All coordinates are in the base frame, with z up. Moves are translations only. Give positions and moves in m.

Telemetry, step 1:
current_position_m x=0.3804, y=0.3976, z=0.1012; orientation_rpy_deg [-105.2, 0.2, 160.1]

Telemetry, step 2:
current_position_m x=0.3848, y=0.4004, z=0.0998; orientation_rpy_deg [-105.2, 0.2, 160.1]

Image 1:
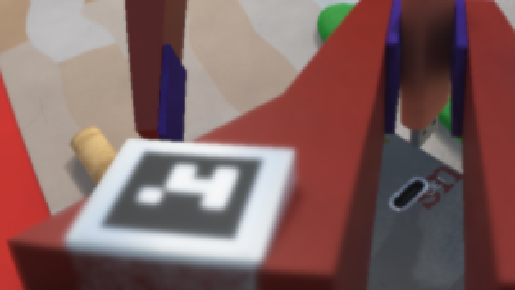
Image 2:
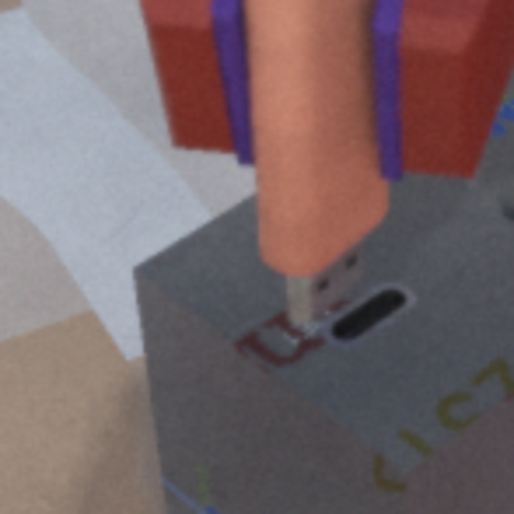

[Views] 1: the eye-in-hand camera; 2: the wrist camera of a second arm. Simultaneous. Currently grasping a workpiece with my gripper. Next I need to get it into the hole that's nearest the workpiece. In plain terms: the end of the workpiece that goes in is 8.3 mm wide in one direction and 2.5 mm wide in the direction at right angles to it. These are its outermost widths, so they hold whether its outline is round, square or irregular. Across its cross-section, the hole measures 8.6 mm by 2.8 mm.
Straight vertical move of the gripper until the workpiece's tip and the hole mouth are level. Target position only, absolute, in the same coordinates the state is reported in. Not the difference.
x=0.3848, y=0.4004, z=0.0909

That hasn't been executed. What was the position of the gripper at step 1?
x=0.3804, y=0.3976, z=0.1012

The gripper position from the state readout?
x=0.3848, y=0.4004, z=0.0998
